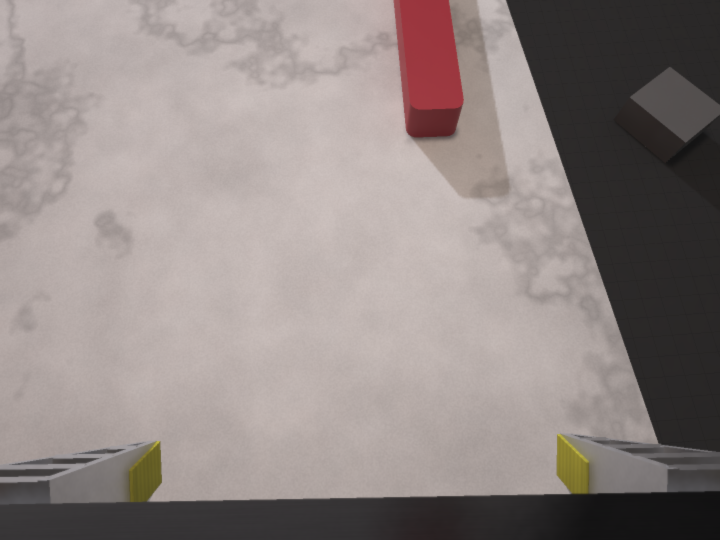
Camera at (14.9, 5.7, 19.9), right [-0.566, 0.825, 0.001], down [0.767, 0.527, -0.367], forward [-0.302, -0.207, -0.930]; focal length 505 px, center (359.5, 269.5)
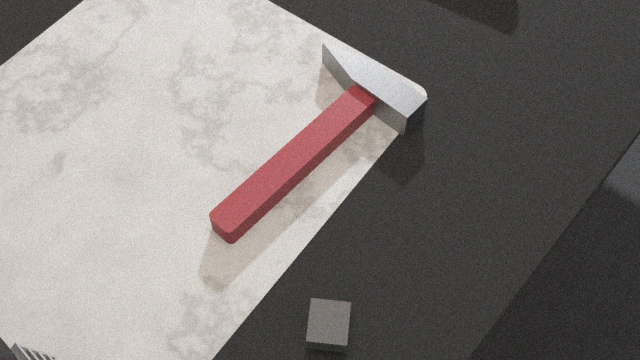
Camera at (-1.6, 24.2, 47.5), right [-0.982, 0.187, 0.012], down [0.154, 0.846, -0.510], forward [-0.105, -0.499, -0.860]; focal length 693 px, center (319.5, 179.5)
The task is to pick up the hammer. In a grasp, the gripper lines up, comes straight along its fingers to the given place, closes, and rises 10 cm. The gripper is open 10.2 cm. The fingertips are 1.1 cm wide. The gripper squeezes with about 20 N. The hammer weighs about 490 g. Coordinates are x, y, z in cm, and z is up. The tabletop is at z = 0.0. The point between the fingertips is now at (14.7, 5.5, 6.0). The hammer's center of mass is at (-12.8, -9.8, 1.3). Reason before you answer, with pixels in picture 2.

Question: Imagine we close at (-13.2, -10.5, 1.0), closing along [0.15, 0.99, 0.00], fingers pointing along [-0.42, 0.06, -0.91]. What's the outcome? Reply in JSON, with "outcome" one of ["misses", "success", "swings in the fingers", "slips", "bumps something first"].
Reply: Open fingertips: (367, 46) and (376, 142)
Their height above the table: 1.0 cm
Way in: clear.
The fingers overlap it by 2.1 cm from their tips.
They meet a corner or a slope.
That's too steep for friction to hold.
Answer: {"outcome": "slips"}
